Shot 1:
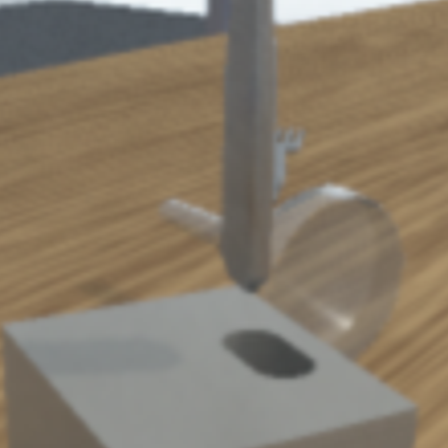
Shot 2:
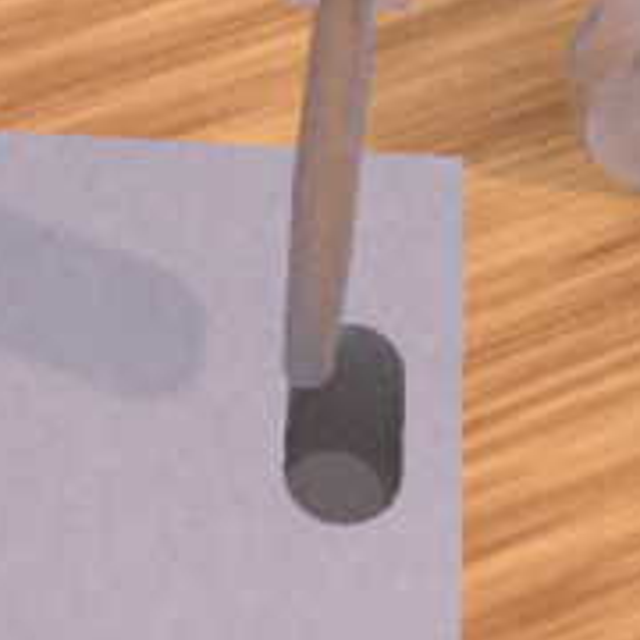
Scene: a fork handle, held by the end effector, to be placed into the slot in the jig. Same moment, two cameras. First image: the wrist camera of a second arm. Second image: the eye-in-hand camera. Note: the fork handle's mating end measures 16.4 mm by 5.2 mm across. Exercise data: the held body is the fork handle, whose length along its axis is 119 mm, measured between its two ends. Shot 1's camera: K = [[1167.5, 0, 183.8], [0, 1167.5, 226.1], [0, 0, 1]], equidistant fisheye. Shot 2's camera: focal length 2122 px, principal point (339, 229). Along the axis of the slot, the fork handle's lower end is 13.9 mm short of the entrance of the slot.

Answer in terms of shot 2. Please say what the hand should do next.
Roll the fork handle 6° anticlockwise, as seen from its back end. Shift the fork handle 4 mm to the right and 3 mm nearer to the camera. Then push it straight in.
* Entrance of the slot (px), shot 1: (267, 353)
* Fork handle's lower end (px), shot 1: (244, 284)
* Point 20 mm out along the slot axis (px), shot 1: (272, 256)
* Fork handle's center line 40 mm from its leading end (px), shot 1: (250, 78)
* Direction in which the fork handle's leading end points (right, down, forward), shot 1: [-0.01, 0.95, 0.31]
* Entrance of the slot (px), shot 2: (345, 421)
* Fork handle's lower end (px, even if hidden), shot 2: (315, 333)
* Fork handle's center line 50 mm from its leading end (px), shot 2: (337, 60)
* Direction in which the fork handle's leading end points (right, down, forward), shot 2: [-0.05, 0.50, 0.87]
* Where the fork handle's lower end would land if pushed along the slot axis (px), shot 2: (310, 391)
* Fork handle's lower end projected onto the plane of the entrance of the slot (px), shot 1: (241, 350)

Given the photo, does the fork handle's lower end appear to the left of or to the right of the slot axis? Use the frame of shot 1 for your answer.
Left

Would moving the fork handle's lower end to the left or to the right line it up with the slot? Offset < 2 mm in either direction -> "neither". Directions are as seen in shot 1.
Right
